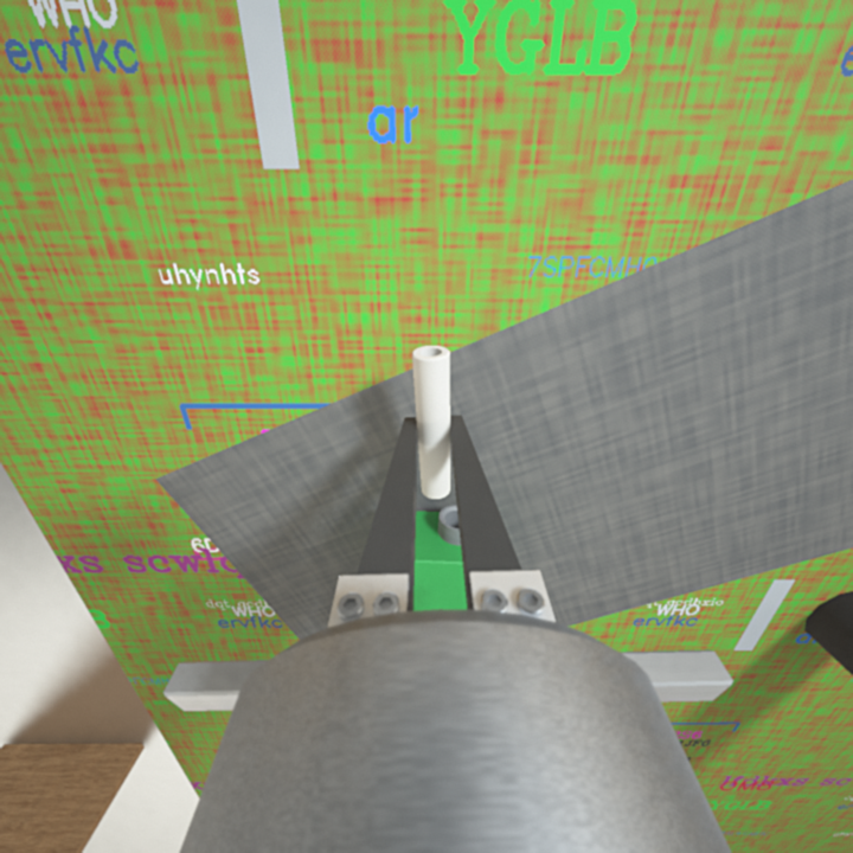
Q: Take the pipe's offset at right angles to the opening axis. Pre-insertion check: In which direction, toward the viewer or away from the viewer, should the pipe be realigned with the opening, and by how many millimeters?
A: Away from the viewer, 2.5 mm
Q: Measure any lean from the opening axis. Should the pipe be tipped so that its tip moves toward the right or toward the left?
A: Its tip should move toward the left.
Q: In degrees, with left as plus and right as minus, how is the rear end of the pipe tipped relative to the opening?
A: +4.6°
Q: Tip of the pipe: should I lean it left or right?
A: Left.
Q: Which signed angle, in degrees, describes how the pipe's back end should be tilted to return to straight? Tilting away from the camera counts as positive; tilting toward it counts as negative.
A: +11.0°
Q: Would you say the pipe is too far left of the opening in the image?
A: Yes
